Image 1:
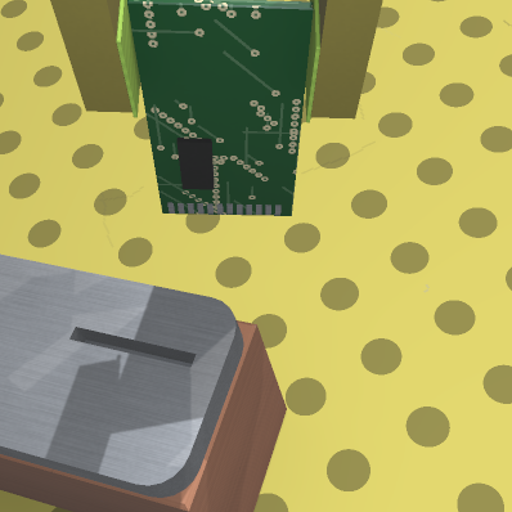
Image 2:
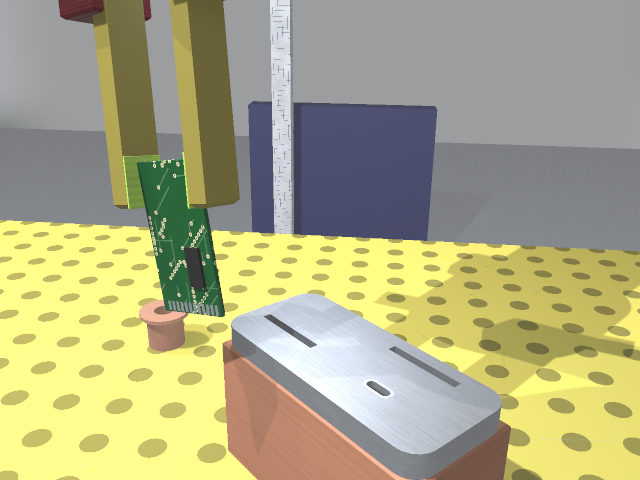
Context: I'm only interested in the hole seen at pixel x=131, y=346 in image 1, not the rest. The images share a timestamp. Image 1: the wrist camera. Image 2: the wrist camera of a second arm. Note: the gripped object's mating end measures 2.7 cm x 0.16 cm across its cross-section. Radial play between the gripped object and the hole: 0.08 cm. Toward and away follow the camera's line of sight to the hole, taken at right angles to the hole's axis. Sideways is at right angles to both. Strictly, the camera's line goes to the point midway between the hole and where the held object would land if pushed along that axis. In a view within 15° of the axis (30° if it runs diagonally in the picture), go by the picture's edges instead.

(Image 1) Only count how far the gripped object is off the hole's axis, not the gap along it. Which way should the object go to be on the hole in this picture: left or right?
left
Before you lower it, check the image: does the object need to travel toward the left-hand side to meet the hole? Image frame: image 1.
Yes
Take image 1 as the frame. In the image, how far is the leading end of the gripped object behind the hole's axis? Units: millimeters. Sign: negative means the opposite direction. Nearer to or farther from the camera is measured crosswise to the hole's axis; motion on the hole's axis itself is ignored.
12.5
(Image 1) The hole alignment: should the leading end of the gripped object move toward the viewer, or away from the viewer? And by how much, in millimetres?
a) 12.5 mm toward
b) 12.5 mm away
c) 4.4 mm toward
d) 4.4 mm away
a
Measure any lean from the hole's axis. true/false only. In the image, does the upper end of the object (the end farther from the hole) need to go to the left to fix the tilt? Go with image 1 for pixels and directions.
true
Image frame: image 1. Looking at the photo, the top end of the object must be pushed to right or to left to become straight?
left
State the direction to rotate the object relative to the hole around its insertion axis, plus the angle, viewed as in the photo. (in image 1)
clockwise, 18°
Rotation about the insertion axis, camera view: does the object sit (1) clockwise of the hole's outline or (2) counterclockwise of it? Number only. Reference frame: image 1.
2
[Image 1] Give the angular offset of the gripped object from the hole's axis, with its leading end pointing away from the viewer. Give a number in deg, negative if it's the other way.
7
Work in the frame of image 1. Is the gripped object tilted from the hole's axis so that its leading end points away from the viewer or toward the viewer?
away
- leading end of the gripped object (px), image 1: [227, 212]
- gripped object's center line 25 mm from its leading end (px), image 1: [225, 130]
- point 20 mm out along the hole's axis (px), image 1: [97, 297]
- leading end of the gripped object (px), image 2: [194, 313]
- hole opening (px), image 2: [289, 330]
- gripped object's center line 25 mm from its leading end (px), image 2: [181, 242]
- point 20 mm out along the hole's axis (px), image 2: [288, 279]
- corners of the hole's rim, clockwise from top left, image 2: [263, 316], [270, 314], [317, 344], [310, 347]
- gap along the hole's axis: 11.1 mm
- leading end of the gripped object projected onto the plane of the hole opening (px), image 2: [196, 341]
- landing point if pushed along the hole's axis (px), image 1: [237, 242]
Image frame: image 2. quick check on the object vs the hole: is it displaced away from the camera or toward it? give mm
toward the camera, 4.0 mm
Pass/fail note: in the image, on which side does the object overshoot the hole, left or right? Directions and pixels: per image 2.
Left
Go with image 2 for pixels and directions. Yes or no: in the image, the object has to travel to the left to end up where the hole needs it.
No
